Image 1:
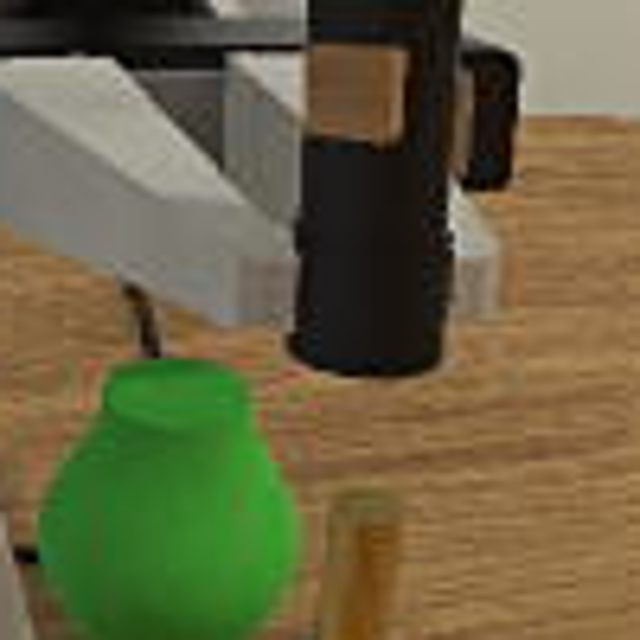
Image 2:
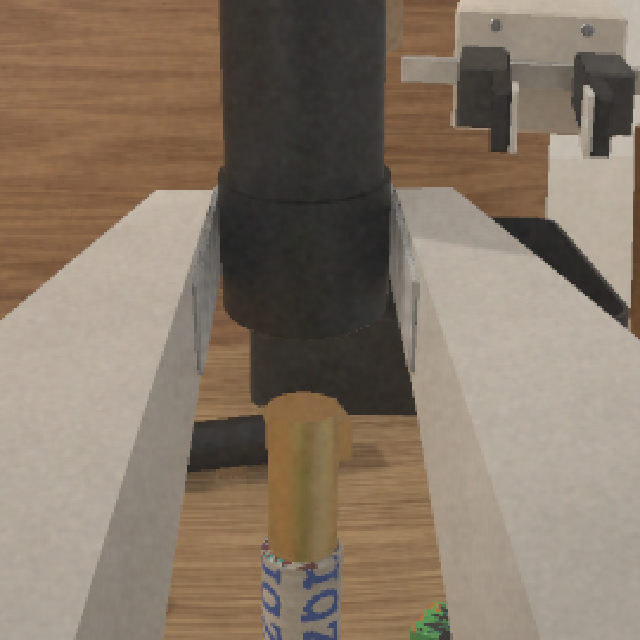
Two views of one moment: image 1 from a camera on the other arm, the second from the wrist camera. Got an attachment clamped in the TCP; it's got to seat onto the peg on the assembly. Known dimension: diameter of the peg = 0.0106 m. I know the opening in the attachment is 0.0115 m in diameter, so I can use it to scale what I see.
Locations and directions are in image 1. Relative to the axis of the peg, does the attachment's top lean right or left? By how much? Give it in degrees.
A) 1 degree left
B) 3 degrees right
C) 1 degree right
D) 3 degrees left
D

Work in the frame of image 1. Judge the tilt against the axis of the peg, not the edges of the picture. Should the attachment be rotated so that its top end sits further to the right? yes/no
yes

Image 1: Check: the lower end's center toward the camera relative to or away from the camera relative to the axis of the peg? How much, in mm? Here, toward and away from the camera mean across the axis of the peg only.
7.7 mm away

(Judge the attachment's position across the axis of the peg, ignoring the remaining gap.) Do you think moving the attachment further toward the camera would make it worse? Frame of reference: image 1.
No

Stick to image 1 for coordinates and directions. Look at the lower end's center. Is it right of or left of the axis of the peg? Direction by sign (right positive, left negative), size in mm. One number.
-3.6

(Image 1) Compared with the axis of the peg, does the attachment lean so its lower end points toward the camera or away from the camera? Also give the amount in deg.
9 degrees toward

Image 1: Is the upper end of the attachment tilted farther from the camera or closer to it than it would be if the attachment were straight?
farther
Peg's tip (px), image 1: (369,505)
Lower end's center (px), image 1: (363,354)
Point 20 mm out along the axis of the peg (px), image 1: (387,379)
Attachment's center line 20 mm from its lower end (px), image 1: (373,213)
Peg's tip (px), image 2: (303,407)
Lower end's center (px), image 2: (305,301)
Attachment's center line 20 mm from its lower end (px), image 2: (304,157)
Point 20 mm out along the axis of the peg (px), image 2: (303,277)
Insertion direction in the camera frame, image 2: [0.00, 0.99, 0.15]
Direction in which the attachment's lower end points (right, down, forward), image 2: [0.01, 0.95, 0.30]
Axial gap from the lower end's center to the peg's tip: 19.4 mm
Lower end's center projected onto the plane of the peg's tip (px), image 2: (304,432)
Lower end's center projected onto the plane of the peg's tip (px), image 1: (348,473)

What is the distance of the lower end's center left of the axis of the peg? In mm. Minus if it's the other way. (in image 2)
-0.2
